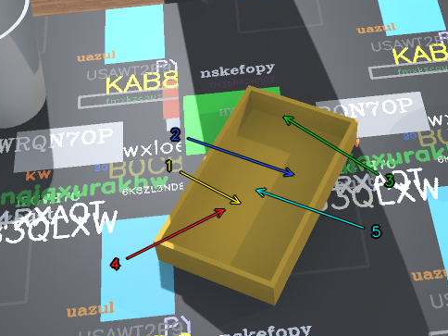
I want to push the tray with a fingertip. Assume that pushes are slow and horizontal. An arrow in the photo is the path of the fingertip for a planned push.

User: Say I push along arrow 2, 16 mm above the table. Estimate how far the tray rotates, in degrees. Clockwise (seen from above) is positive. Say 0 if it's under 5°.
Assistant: 31
